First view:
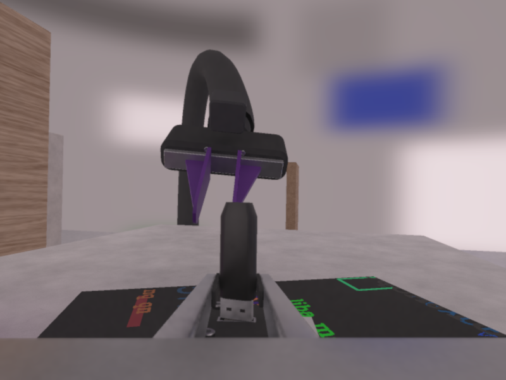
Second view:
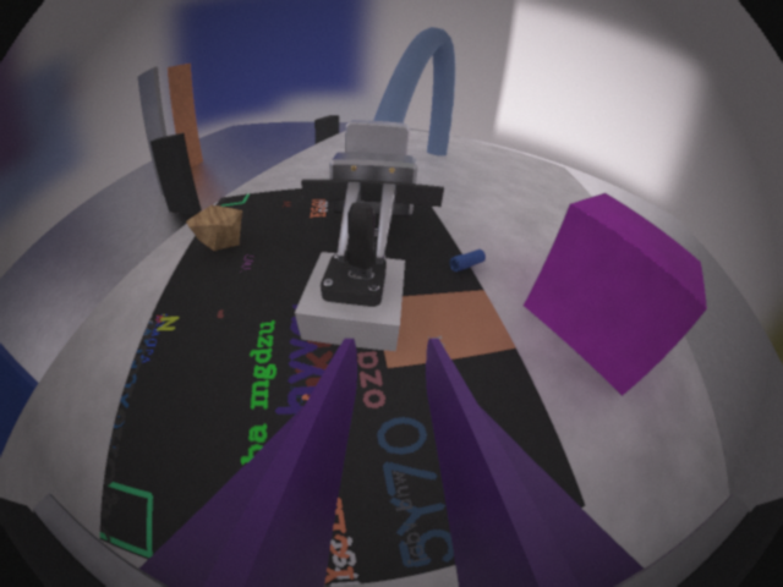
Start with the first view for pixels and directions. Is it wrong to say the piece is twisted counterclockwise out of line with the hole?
Yes
